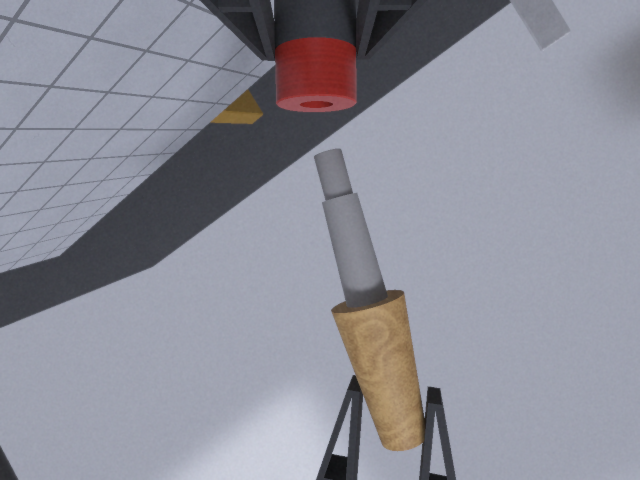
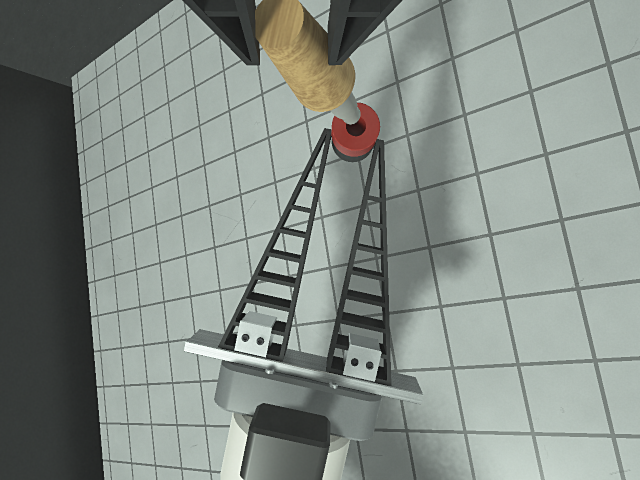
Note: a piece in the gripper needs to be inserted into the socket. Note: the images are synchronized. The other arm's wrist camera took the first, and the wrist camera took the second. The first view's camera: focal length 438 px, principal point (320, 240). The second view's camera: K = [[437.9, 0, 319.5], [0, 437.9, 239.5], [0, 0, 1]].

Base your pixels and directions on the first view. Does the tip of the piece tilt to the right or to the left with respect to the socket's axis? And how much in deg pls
left, 14 degrees
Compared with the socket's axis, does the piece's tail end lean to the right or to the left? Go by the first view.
right
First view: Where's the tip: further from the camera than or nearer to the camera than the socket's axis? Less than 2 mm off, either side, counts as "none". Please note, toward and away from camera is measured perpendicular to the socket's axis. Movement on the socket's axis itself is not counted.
none
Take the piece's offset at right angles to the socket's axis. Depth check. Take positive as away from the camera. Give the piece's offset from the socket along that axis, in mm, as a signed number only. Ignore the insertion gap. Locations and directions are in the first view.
+0.8
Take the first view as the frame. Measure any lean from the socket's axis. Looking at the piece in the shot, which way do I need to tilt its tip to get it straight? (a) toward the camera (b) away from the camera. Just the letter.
a
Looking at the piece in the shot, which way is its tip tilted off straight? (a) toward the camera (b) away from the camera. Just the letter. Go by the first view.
b
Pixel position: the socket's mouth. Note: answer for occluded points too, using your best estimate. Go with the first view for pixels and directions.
(316, 104)
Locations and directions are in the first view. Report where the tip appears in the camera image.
(327, 152)
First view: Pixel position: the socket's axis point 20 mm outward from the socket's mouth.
(317, 173)
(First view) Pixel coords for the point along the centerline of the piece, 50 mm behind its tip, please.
(370, 314)
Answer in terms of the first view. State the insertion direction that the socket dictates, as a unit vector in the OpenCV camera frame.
[-0.01, -1.00, -0.10]
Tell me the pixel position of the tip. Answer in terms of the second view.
(351, 115)
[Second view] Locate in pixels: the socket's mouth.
(355, 126)
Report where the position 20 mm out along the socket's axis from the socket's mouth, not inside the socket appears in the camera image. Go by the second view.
(358, 114)
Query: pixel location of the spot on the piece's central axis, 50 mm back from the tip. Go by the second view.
(320, 75)
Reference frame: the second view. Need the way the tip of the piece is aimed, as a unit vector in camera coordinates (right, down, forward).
[0.28, 0.00, 0.96]
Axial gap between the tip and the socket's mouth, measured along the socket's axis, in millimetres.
13.8 mm
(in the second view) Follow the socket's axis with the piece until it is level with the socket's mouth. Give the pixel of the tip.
(350, 123)
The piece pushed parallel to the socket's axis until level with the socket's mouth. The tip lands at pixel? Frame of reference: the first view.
(326, 105)
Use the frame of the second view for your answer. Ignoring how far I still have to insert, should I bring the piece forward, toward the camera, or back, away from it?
I should bring it forward.
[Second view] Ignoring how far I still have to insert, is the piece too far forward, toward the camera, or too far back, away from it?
It's too far back.
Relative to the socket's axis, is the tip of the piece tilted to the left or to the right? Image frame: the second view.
right
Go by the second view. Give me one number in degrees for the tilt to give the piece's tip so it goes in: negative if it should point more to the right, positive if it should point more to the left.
+14°
